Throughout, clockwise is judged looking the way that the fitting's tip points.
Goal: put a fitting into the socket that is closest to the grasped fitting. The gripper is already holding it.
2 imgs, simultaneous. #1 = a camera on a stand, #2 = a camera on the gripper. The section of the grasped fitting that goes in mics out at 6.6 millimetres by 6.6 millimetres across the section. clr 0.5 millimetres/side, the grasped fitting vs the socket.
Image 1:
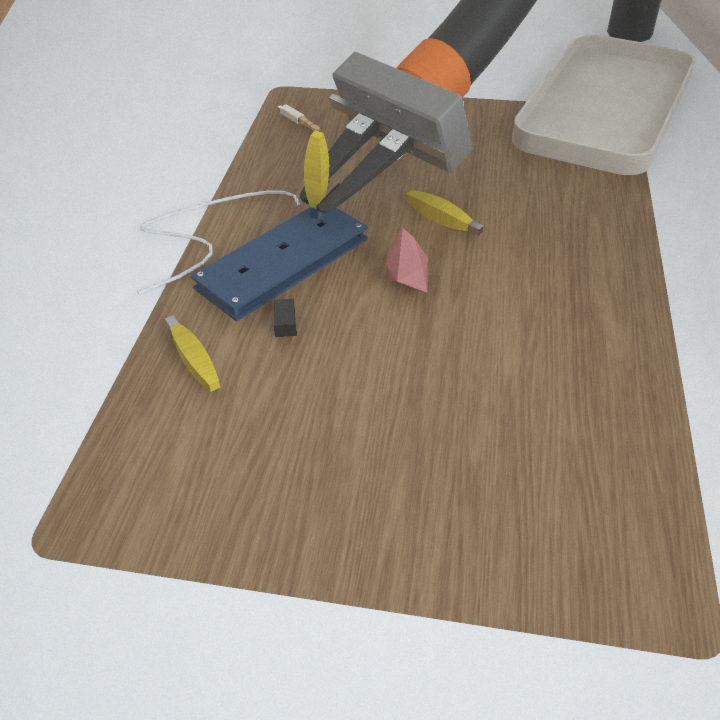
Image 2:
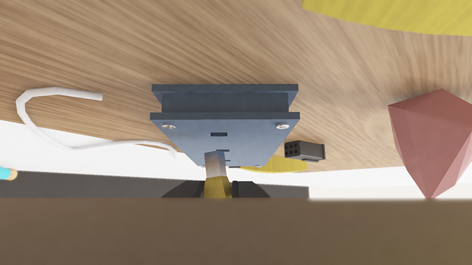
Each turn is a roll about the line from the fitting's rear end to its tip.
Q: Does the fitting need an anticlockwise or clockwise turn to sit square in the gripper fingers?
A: clockwise
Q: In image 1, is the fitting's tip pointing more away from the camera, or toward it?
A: away
